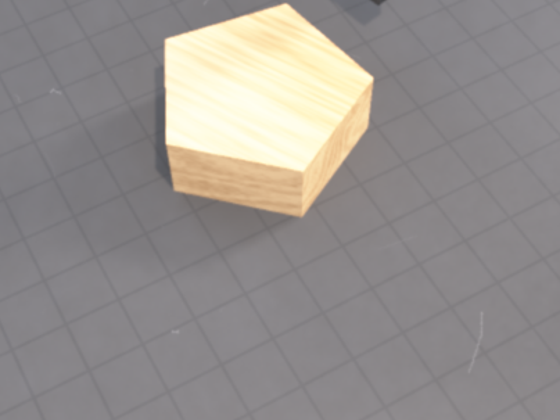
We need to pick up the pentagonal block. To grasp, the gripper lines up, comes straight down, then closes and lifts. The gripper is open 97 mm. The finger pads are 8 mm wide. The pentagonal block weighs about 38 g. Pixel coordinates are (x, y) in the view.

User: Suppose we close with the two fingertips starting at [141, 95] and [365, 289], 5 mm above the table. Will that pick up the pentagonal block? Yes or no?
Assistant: No
